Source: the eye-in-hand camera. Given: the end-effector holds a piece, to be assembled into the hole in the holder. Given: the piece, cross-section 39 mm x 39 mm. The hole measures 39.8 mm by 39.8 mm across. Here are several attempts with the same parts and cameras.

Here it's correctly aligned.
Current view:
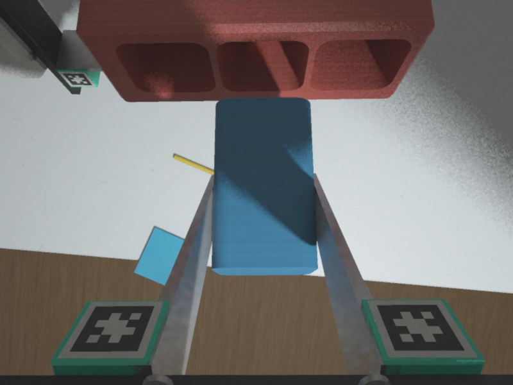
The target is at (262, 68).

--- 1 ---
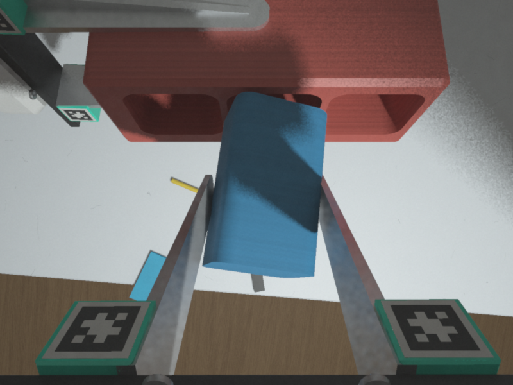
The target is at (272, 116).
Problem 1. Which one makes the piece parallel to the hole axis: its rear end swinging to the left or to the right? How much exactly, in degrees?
7° right

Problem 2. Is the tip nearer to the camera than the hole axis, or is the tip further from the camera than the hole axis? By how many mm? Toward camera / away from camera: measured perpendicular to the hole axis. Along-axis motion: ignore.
2.8 mm nearer

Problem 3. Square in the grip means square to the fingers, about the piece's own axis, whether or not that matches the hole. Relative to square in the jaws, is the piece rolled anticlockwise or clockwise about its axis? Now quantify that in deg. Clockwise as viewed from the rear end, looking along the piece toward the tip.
16° clockwise
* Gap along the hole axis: 3.0 mm

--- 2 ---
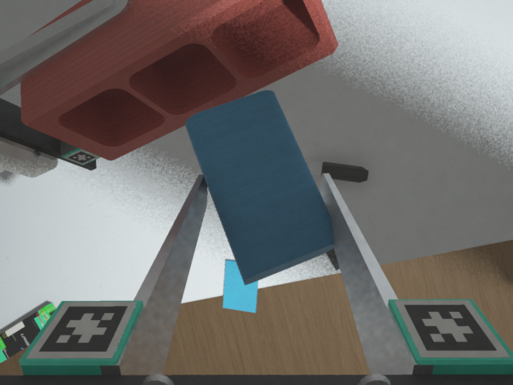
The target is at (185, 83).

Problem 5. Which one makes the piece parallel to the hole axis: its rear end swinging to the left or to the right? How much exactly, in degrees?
8° left

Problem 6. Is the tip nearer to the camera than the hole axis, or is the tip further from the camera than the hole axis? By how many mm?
0.9 mm nearer

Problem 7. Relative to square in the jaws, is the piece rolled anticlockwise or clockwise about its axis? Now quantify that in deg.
3° clockwise
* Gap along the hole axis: 26.8 mm

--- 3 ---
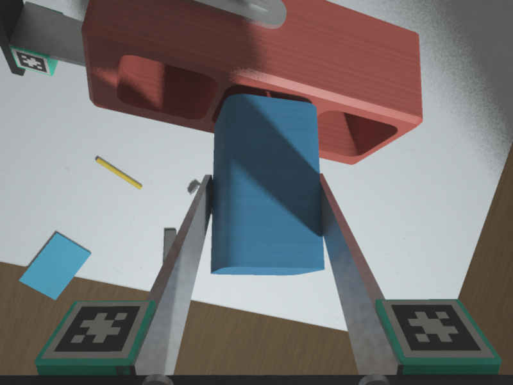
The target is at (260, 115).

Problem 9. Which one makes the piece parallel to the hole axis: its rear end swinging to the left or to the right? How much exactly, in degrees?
5° left

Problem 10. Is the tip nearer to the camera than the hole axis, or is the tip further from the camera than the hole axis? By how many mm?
4.7 mm nearer

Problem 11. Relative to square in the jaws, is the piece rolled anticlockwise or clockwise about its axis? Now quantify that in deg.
17° clockwise
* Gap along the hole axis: 4.6 mm

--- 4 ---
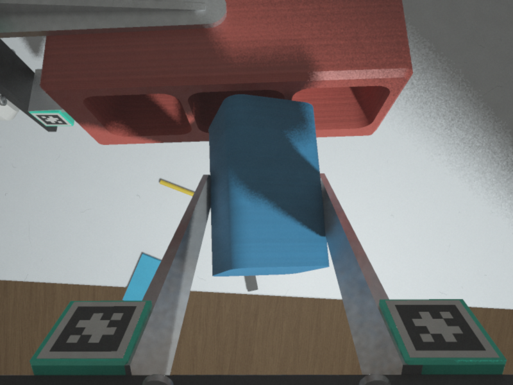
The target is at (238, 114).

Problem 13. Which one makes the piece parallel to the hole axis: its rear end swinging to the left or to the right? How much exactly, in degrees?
1° left

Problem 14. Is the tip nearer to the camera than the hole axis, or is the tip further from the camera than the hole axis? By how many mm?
0.1 mm nearer

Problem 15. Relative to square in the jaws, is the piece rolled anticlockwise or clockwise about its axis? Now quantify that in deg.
20° clockwise
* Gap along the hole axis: 3.0 mm

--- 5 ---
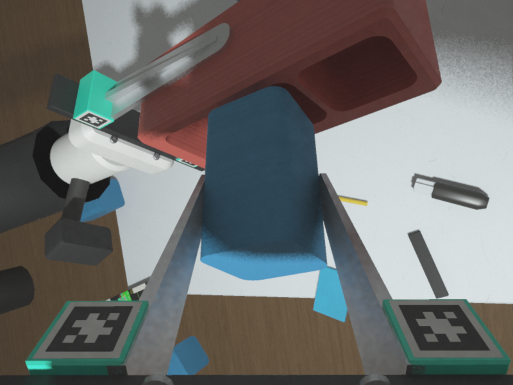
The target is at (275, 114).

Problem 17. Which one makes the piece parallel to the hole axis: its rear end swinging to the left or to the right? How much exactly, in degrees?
1° left

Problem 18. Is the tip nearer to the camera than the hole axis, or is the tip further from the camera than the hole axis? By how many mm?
7.3 mm nearer

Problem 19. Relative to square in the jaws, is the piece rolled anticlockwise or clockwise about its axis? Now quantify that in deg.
29° anticlockwise
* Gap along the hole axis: 8.8 mm

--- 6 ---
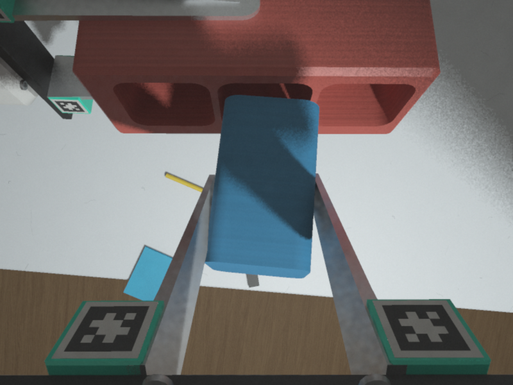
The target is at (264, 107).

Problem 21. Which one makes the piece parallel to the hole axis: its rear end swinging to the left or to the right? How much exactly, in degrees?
6° right

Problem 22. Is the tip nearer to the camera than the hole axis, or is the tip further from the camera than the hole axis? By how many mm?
0.8 mm nearer

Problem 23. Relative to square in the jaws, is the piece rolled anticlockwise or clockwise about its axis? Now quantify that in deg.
0°
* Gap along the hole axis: 6.8 mm

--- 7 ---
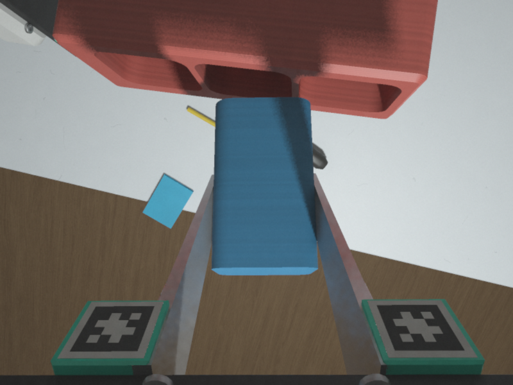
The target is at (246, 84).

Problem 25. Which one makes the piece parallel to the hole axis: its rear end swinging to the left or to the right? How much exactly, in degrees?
8° left

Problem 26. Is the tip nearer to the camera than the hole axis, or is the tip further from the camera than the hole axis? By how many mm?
2.0 mm further

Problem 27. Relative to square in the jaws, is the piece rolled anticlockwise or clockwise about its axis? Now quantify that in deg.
0°
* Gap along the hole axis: 13.6 mm
